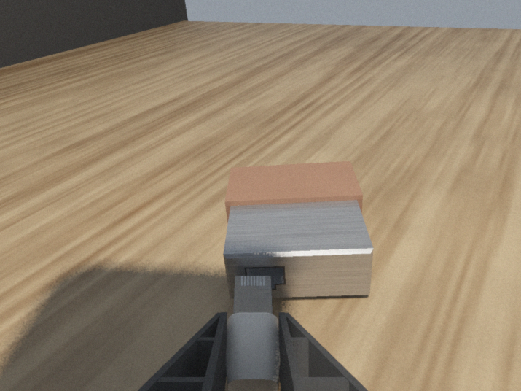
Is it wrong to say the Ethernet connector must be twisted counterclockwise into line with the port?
No
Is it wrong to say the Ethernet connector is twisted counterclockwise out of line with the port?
Yes
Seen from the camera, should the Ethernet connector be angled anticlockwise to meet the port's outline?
Yes
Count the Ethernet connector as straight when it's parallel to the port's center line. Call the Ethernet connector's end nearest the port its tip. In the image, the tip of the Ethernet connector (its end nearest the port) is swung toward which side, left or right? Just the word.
left
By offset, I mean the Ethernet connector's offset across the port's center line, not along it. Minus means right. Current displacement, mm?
4.1 mm
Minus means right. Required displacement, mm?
-4.1 mm
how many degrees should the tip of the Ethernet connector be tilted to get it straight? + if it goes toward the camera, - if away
-9°
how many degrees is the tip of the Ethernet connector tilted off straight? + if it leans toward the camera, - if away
+9°
